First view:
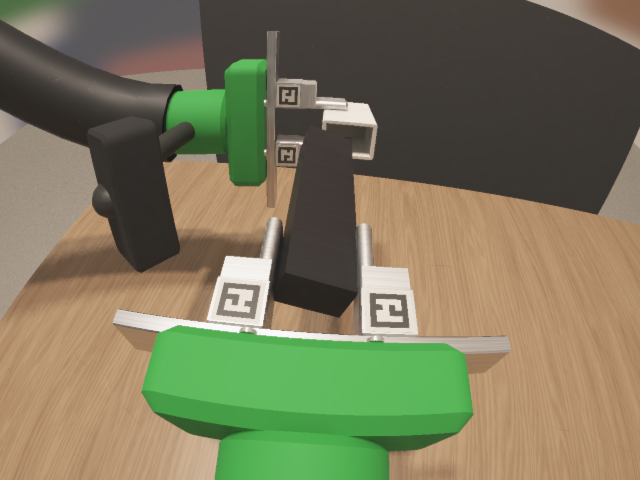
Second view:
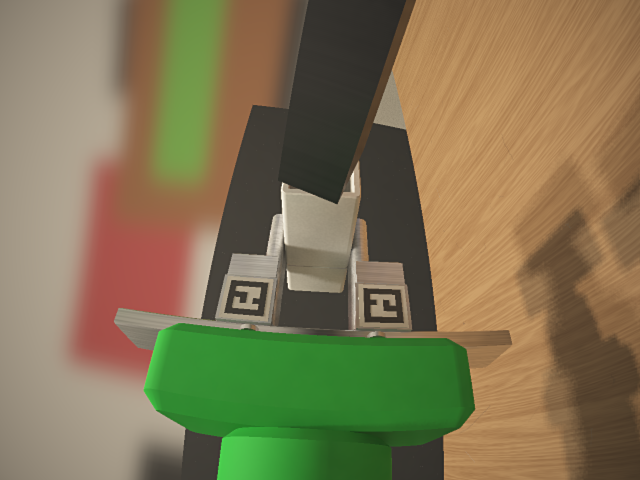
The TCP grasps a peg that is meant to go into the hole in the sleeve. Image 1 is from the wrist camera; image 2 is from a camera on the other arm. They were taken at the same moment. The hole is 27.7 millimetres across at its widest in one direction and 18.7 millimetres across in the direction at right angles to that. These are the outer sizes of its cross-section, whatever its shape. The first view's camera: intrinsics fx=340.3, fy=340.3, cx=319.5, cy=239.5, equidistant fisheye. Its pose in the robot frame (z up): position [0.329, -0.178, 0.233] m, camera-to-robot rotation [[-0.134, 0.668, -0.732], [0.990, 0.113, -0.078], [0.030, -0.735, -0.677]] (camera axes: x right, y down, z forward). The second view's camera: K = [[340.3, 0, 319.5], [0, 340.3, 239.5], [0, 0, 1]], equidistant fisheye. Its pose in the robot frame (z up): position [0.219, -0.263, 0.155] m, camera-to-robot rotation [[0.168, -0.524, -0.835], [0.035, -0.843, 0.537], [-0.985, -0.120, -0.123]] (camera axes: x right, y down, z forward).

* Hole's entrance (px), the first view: x=348, y=140
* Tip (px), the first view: x=325, y=144
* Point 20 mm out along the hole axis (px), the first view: x=350, y=151
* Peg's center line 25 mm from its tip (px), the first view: x=323, y=166
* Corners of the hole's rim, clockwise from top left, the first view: x=326, y=123, x=373, y=127, x=369, y=156, x=324, y=152
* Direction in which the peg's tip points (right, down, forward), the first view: [0.05, -0.69, 0.72]
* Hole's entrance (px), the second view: x=323, y=160
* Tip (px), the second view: x=324, y=164
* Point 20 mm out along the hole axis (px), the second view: x=326, y=106
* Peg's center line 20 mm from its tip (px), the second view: x=340, y=102
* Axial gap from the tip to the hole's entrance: 9.4 mm
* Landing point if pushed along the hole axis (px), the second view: x=322, y=188
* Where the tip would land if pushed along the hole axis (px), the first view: x=325, y=139
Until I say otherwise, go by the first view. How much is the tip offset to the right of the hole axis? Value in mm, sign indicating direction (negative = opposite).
-13.6
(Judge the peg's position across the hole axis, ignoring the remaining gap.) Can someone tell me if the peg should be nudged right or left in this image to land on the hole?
It should be nudged right.
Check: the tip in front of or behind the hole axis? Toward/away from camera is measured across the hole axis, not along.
In front
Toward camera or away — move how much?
1.1 mm away from the camera.
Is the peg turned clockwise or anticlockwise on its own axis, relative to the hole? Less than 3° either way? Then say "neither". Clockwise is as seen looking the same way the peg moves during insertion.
Clockwise
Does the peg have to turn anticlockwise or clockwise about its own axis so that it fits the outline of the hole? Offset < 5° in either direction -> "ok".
Anticlockwise
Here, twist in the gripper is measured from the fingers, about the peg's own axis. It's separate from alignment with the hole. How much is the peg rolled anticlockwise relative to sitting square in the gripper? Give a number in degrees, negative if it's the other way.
-18
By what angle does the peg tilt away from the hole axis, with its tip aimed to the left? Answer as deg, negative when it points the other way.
-1
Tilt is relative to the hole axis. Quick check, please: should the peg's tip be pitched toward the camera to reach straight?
No
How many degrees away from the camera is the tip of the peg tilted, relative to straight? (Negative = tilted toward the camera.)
-9°
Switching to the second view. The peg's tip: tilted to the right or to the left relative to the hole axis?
Left
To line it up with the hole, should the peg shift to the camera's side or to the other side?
the other side
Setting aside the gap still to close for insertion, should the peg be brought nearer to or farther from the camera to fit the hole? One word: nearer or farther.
farther
